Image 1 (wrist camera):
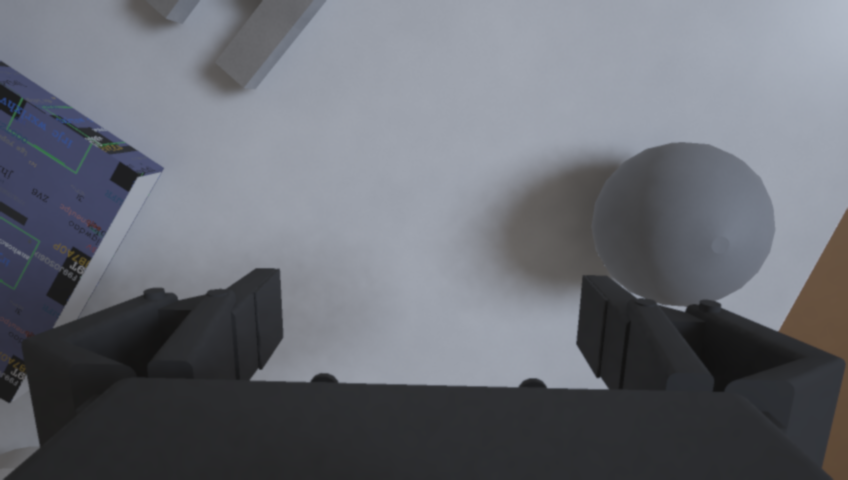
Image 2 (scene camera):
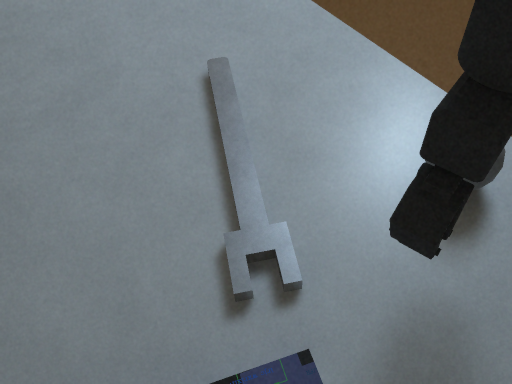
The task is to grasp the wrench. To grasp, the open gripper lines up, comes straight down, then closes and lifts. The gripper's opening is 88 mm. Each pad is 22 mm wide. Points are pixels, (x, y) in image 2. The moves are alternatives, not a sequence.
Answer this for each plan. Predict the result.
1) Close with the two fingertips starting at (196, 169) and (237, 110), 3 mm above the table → A finger hits the wrench on the way in.
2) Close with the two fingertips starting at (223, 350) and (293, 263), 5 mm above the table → A finger hits the wrench on the way in.
